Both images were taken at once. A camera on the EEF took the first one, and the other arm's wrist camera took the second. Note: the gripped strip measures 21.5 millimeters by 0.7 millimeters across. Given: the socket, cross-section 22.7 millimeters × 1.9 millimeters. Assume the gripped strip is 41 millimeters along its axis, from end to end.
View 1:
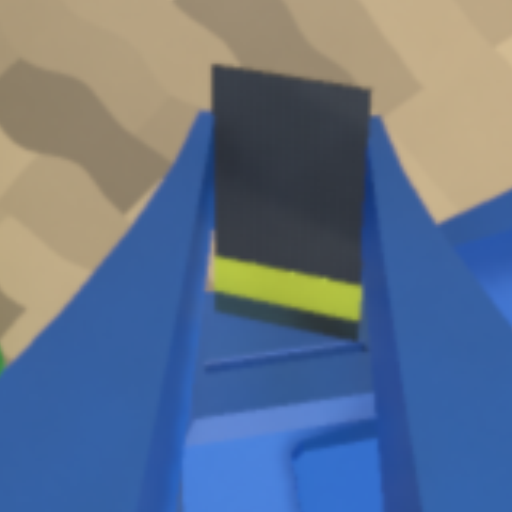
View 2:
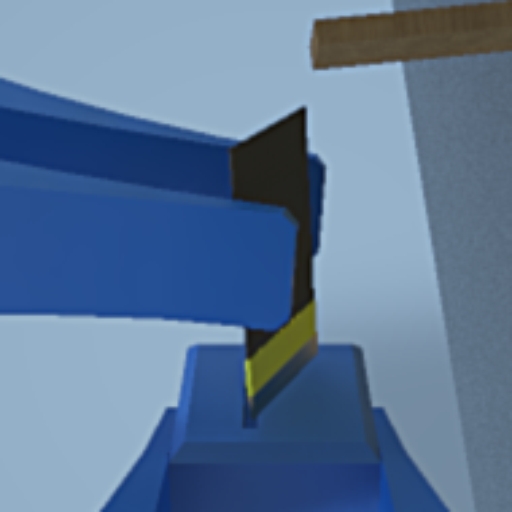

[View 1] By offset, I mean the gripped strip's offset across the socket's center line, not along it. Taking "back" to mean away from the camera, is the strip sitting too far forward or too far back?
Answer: too far back
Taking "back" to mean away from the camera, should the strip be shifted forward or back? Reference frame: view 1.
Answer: forward
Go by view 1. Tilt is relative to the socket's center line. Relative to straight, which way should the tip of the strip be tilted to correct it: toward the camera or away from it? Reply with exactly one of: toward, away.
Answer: toward
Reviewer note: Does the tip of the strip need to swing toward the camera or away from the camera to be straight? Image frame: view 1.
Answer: The tip needs to swing 3° toward the camera.
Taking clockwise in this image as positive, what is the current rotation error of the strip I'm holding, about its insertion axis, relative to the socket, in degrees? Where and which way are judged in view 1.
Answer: +29°
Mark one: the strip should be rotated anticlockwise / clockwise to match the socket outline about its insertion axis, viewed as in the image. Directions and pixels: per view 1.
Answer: anticlockwise
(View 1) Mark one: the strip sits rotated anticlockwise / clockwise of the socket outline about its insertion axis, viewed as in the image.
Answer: clockwise
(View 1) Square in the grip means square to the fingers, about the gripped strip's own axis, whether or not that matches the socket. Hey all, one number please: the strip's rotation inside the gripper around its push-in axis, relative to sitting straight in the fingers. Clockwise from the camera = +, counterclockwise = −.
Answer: 16°
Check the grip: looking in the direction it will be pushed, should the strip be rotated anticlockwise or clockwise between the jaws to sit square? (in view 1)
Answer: It should be rotated anticlockwise between the jaws.
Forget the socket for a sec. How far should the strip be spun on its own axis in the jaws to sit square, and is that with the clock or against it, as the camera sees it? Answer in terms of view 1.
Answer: 16 degrees against the clock
